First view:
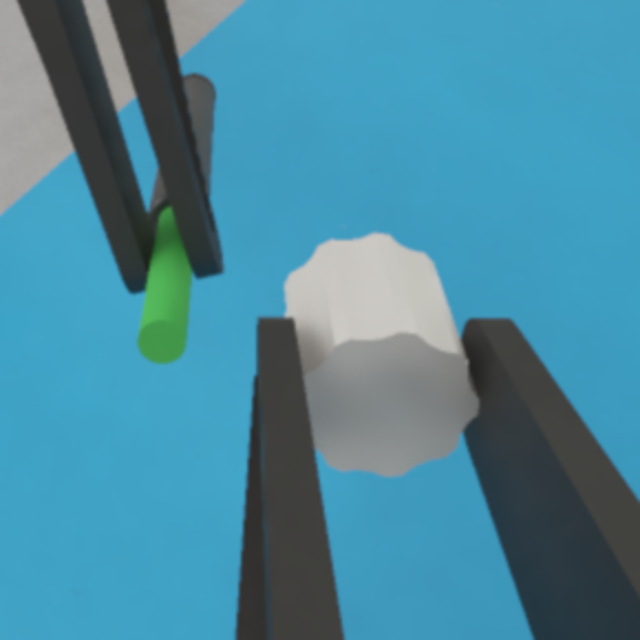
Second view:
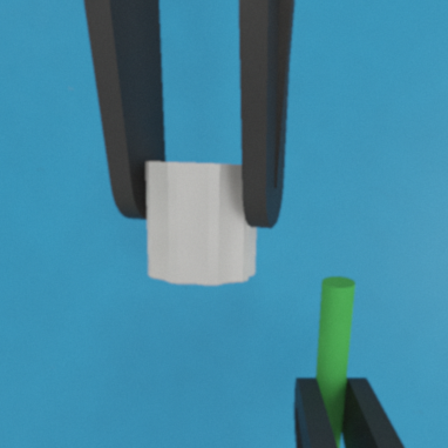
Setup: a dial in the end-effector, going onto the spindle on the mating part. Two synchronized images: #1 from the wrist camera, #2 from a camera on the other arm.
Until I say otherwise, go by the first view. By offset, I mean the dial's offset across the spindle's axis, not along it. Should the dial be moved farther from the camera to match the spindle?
Yes
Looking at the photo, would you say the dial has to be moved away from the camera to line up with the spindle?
Yes
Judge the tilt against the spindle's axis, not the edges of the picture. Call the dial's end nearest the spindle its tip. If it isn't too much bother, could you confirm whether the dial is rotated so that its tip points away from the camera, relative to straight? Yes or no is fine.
No
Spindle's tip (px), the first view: [161, 342]
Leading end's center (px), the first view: [362, 301]
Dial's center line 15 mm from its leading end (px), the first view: [376, 365]
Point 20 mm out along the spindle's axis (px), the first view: [152, 413]
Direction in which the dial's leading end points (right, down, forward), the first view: [0.01, -0.48, 0.88]
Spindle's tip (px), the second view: [338, 282]
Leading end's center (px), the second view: [201, 274]
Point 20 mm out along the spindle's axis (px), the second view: [345, 191]
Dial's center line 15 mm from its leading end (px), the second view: [202, 204]
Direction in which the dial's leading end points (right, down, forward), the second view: [-0.03, 0.96, 0.29]
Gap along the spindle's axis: 1.9 mm
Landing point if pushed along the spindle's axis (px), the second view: [201, 282]
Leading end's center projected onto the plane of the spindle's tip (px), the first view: [360, 295]
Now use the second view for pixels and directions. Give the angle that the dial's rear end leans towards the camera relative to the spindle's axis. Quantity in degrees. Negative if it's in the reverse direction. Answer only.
-8.9
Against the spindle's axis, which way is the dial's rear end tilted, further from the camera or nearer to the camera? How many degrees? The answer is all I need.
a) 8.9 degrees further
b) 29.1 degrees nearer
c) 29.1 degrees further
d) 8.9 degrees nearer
a
